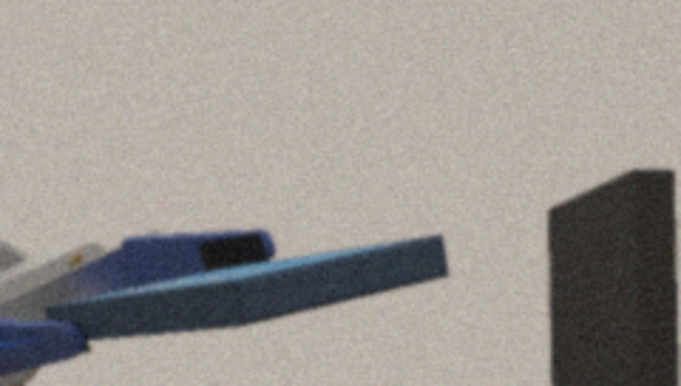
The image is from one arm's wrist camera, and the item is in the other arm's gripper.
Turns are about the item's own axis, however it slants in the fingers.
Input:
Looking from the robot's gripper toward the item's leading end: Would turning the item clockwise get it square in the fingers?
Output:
yes
